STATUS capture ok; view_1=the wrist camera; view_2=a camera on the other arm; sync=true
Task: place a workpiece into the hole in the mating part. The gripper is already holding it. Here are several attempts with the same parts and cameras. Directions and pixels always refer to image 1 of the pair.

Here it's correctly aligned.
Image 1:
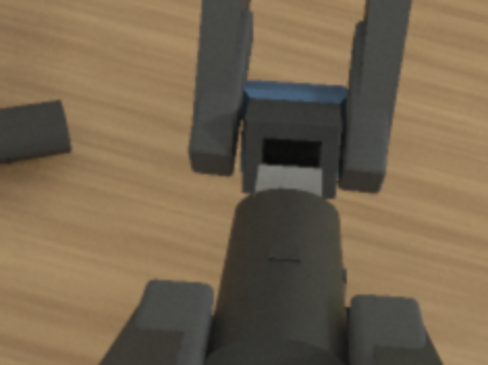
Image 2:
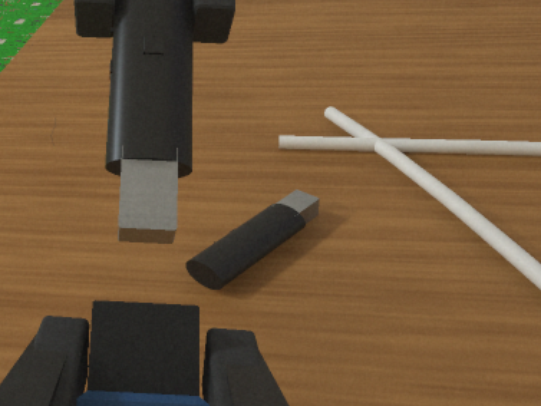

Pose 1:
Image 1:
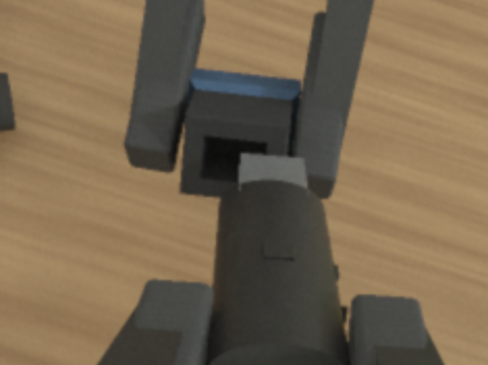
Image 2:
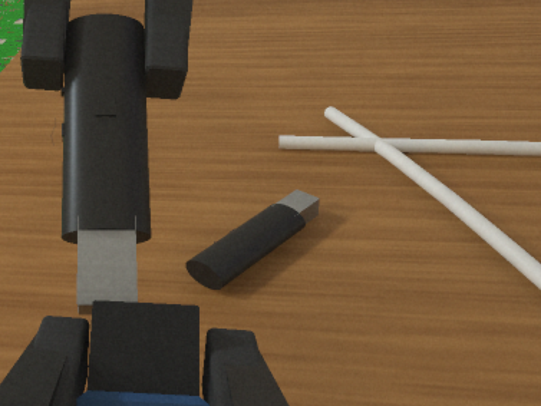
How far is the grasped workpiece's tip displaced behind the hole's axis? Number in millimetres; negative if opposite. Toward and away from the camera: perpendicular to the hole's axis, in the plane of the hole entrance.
1.3
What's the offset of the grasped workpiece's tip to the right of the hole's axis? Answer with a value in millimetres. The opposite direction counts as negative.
7.0
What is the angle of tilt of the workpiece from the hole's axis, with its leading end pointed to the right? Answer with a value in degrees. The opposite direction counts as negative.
-4
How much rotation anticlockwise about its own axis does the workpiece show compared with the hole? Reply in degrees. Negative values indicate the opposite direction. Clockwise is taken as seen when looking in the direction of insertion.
1

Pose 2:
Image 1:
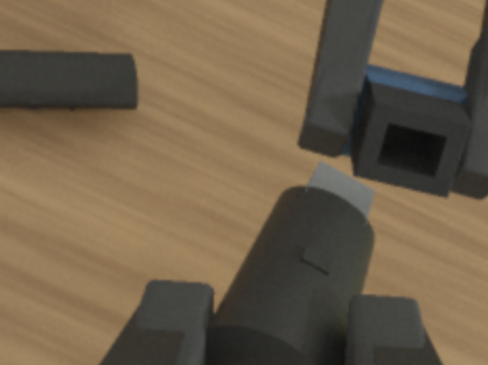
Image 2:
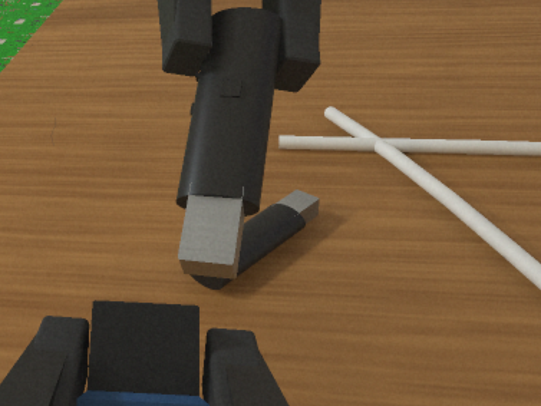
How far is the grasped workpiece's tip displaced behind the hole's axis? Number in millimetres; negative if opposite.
1.3
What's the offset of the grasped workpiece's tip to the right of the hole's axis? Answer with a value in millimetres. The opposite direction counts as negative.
-14.8
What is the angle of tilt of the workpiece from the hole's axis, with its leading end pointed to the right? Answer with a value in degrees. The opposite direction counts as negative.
9
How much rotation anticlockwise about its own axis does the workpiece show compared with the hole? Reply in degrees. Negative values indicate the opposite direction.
-14

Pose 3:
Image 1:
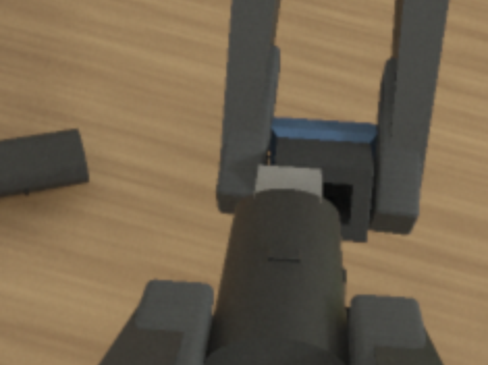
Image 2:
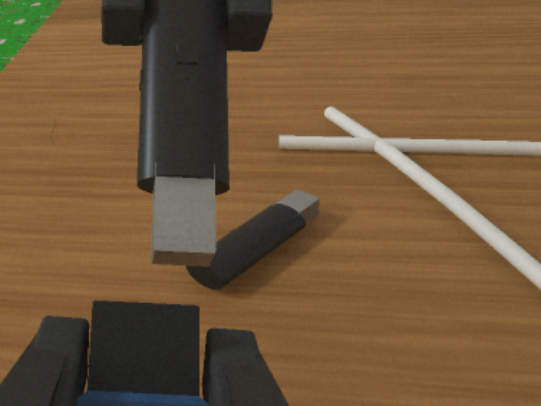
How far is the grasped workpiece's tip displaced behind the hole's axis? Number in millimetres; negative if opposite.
-6.3
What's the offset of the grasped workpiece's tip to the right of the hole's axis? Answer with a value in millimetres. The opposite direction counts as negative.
-6.1
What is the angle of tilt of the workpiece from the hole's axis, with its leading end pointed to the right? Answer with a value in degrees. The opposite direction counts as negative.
0
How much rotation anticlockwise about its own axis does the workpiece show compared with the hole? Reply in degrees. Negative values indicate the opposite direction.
0

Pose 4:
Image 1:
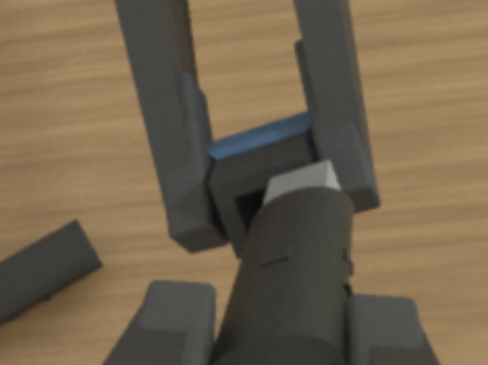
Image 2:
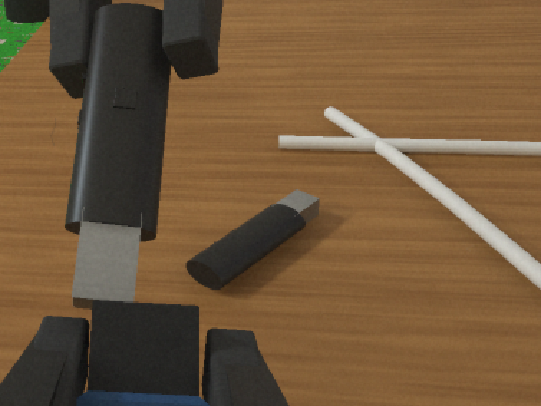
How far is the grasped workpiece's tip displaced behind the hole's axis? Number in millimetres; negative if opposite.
-4.8
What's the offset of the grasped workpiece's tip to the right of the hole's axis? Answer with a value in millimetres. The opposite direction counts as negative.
6.4
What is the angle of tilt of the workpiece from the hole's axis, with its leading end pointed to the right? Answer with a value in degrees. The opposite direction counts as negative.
3
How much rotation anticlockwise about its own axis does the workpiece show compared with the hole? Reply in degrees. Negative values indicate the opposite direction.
2
